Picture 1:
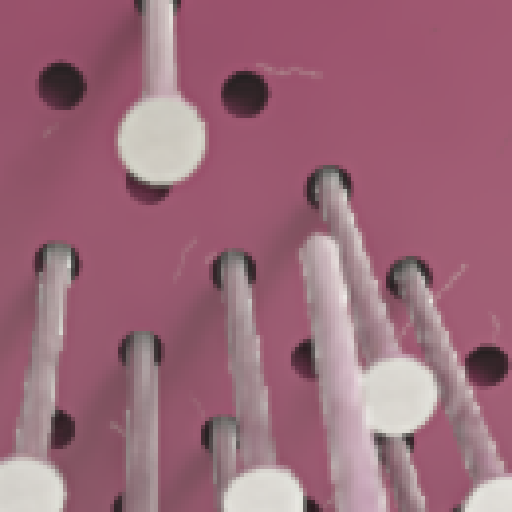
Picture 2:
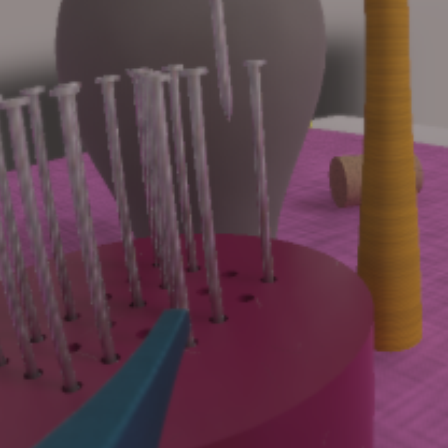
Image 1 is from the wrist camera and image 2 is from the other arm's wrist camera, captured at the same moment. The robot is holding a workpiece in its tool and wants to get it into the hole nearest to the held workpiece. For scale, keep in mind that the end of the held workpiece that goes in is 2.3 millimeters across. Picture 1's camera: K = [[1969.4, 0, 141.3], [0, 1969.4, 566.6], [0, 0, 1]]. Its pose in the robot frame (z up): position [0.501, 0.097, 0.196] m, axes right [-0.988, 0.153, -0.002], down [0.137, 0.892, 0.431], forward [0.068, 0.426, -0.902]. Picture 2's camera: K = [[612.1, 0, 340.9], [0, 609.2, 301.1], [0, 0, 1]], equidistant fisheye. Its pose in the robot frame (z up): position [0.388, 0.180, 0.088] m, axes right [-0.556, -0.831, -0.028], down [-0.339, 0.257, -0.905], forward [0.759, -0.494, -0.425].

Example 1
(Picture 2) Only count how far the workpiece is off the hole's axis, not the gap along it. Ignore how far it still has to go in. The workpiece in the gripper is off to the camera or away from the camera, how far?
To the camera, 3.0 mm.

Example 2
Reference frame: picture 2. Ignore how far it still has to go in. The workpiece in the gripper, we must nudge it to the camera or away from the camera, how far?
Away from the camera, 3.0 mm.

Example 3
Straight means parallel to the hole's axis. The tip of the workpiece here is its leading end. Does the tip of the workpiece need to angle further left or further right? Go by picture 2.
Further left

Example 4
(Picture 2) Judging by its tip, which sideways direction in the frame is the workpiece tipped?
Right

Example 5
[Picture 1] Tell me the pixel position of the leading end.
(316, 235)

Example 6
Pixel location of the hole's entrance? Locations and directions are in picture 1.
(245, 94)

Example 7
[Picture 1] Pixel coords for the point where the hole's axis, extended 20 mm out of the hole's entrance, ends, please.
(257, 153)

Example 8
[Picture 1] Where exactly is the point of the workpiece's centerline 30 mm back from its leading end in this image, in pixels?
(347, 423)

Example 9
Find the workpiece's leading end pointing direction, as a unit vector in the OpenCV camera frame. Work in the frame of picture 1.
[0.02, -0.47, 0.88]

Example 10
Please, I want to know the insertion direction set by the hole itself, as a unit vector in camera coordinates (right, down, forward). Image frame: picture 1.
[0.00, -0.43, 0.90]

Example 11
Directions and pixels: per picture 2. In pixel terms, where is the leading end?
(229, 120)

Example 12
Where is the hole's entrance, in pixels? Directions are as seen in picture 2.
(245, 298)

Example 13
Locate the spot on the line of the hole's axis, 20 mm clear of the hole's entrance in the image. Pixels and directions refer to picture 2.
(236, 208)

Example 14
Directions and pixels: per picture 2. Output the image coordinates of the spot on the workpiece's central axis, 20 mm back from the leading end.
(217, 17)

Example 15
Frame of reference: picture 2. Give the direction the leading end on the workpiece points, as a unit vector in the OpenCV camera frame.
[0.07, 0.90, 0.42]

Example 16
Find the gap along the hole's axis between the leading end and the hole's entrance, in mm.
38.5 mm

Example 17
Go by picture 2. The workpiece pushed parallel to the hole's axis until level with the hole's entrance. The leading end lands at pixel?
(245, 304)

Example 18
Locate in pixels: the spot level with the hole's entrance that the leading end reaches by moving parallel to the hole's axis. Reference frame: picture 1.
(279, 104)

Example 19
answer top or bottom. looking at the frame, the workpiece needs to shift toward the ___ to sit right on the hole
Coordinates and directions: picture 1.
top

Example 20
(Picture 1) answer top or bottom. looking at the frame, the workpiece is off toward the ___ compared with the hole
bottom
